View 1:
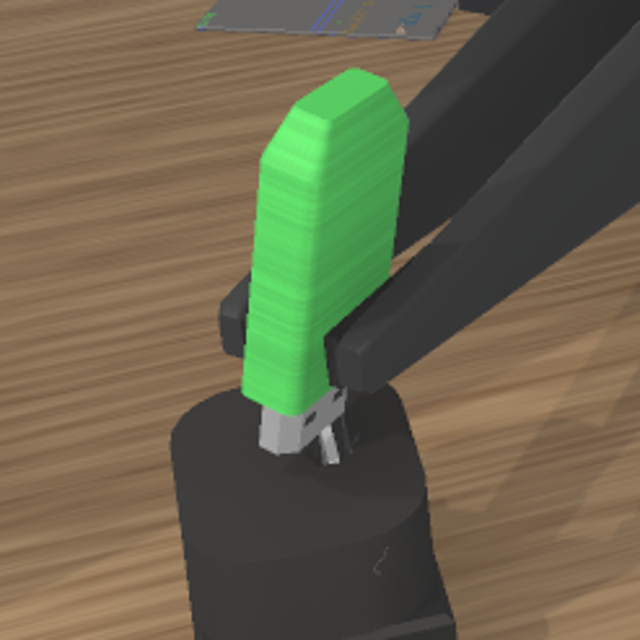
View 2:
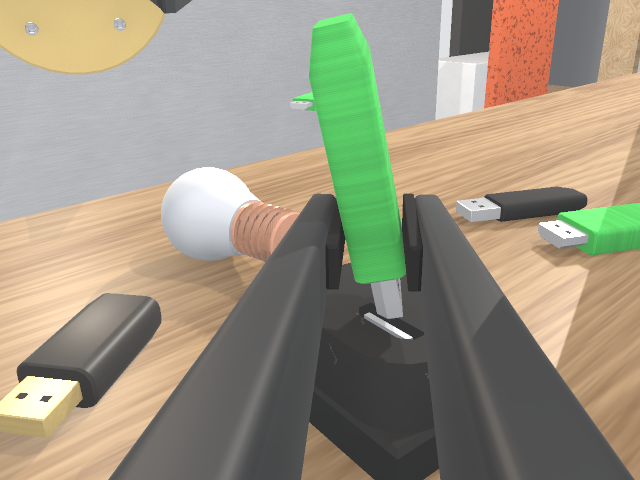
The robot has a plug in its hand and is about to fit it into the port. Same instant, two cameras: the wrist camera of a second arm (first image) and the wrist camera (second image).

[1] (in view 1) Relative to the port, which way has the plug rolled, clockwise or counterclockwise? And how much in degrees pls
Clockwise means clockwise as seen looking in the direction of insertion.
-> Clockwise, 43°

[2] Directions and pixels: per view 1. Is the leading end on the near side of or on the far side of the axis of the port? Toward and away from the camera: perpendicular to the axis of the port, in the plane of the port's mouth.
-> Near side

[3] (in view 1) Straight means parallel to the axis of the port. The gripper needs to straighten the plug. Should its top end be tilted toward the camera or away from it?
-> away

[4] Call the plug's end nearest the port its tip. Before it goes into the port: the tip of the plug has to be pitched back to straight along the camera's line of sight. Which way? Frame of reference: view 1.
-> Toward the lens

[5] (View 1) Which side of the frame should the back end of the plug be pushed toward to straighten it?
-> Left

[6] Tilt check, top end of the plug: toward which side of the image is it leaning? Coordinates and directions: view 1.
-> Right

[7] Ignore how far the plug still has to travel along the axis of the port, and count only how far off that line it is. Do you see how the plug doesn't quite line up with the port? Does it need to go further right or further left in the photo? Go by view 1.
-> It needs to go further right.

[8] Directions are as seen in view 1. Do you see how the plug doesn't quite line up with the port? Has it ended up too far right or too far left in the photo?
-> It's ended up too far left.
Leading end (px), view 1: [306, 425]
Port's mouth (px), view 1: [326, 430]
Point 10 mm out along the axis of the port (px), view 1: [318, 365]
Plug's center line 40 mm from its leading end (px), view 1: [335, 158]
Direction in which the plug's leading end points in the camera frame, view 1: [-0.17, 0.86, 0.48]
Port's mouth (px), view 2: [387, 321]
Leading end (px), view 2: [389, 298]
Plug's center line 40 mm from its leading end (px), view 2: [345, 79]
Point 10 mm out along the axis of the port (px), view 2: [388, 271]
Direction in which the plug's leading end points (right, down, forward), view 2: [0.22, 0.89, 0.41]
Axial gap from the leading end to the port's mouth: 3 mm
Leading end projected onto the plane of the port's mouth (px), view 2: [389, 312]
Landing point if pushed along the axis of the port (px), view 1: [309, 444]
